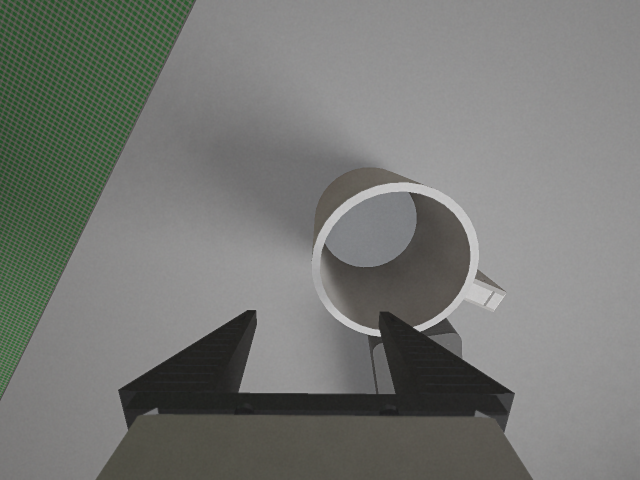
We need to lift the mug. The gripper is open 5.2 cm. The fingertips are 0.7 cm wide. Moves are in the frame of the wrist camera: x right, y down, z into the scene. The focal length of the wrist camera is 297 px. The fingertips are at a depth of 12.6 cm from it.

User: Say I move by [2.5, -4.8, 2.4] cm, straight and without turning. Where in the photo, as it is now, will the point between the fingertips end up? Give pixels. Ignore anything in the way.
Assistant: [368, 210]

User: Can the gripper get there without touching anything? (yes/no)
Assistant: no

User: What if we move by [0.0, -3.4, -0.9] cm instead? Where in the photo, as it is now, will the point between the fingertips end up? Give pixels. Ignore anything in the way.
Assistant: [317, 236]

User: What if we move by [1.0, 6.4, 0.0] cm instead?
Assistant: [341, 468]

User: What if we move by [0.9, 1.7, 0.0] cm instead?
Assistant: [340, 358]

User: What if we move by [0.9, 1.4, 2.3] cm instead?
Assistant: [336, 333]
